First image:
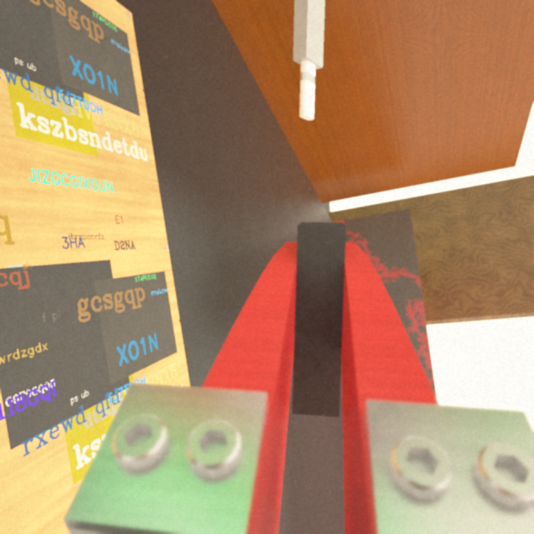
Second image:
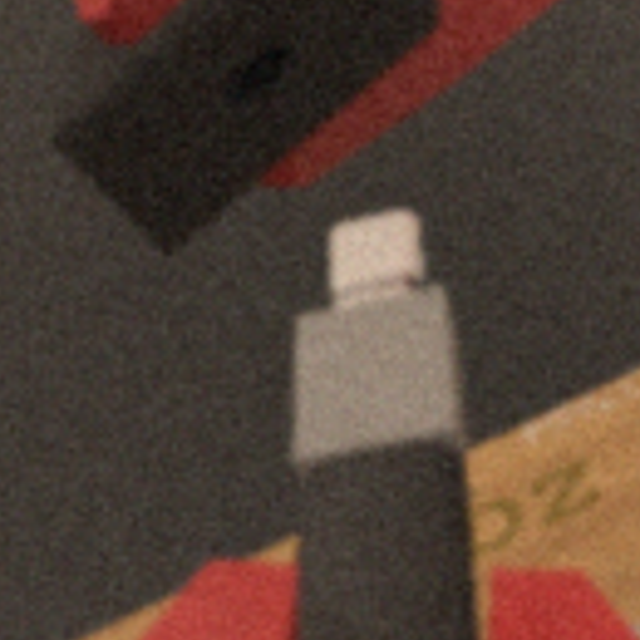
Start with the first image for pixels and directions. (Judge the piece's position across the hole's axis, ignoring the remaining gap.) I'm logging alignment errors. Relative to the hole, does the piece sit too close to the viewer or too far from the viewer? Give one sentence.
It sits too close to the viewer.
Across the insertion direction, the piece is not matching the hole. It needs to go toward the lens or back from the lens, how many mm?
Back from the lens, 6 mm.
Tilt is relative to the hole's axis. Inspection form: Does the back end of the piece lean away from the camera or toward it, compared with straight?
The back end leans 2° toward the camera.
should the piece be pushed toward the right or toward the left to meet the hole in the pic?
toward the right
